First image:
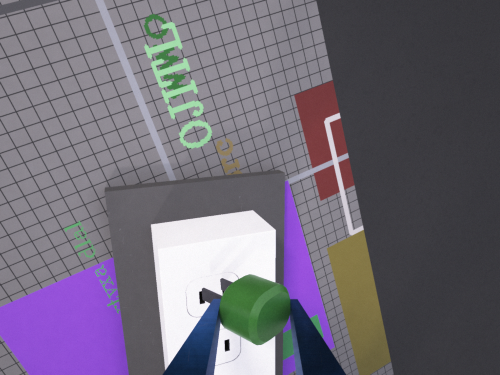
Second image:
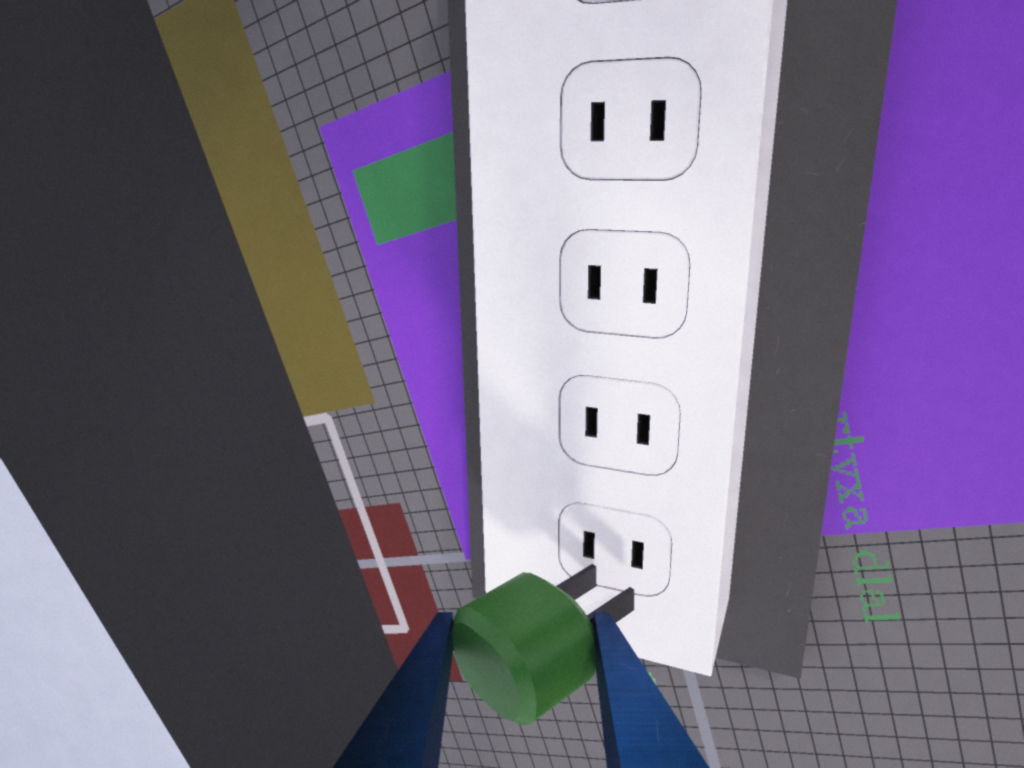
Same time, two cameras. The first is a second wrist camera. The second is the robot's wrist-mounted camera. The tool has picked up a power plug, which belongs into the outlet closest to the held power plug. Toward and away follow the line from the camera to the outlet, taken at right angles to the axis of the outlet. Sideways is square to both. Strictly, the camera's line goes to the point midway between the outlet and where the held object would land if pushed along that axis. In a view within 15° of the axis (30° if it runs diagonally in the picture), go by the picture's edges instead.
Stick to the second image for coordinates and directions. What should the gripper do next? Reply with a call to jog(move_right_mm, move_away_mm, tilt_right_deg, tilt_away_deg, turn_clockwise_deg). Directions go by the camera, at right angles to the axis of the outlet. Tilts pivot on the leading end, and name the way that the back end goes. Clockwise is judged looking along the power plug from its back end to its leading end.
jog(-4.2, -6.1, 24, -14, 0)
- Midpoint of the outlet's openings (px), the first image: (213, 294)
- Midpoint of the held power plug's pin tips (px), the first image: (212, 288)
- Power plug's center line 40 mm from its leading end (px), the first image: (272, 315)
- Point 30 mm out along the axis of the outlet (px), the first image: (230, 329)
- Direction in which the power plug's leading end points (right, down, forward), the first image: [-0.74, -0.11, 0.67]
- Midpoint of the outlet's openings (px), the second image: (612, 549)
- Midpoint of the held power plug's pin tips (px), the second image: (613, 585)
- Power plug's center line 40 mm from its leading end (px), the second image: (488, 667)
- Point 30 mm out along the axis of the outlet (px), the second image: (576, 620)
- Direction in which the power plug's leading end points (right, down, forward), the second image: [0.77, -0.29, 0.57]
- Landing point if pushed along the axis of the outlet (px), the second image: (618, 575)
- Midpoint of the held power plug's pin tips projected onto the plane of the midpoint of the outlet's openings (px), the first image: (209, 283)

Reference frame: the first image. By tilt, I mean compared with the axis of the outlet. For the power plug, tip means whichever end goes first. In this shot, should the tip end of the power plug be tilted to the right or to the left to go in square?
It should be tilted to the right.

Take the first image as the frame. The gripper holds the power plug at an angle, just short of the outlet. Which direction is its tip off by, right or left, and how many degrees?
Left, 27 degrees
